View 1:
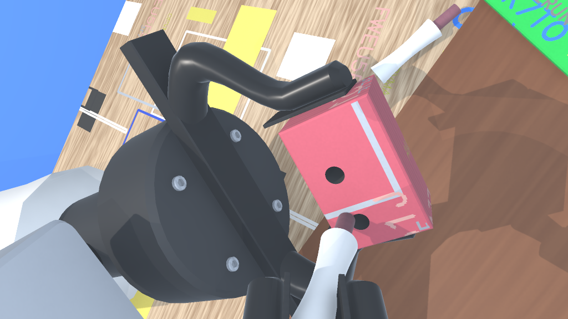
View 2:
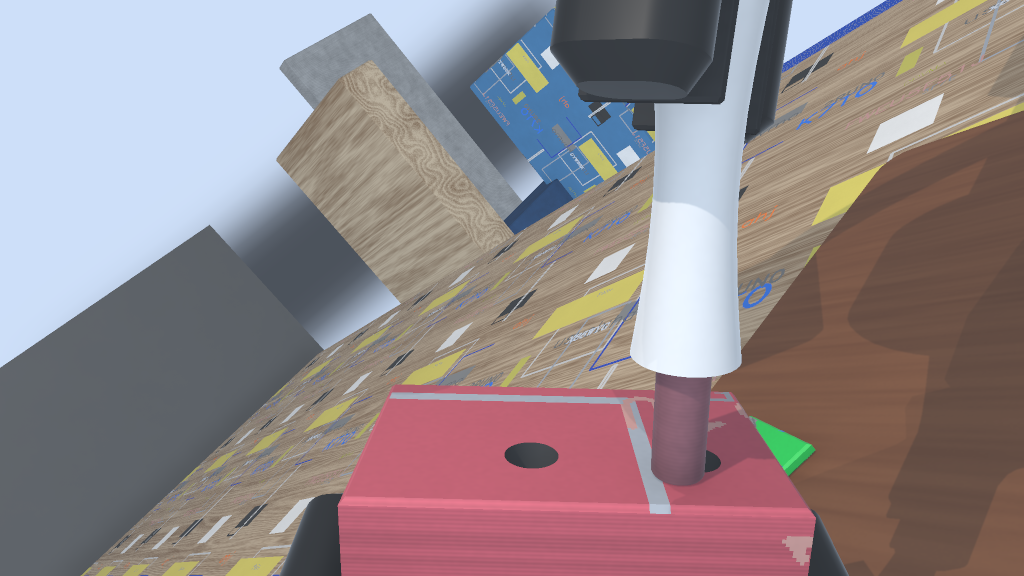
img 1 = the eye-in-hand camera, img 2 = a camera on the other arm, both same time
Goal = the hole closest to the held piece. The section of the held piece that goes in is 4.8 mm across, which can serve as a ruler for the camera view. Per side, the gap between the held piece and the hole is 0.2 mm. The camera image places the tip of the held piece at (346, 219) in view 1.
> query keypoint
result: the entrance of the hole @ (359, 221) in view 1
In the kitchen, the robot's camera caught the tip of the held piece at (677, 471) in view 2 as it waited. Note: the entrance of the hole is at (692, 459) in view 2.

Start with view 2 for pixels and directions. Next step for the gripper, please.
Move the held piece 1.3 mm right and 3.4 mm to the far side. Then push it straight in.
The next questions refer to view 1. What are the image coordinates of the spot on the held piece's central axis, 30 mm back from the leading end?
(322, 295)
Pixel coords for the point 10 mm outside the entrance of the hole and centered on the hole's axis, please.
(355, 243)
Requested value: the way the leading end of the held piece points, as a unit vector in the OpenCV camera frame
[0.30, -0.41, 0.86]
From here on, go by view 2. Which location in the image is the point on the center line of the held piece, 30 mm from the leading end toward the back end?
(699, 138)
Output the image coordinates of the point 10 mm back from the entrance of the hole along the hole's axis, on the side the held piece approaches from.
(701, 360)
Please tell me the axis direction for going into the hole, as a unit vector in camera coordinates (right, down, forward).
[-0.02, 0.96, 0.26]
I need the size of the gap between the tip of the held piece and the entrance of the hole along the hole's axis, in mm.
0.2 mm
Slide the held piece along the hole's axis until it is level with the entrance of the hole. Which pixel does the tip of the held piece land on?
(677, 474)
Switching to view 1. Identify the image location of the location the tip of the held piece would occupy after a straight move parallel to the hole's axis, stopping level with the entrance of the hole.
(346, 219)
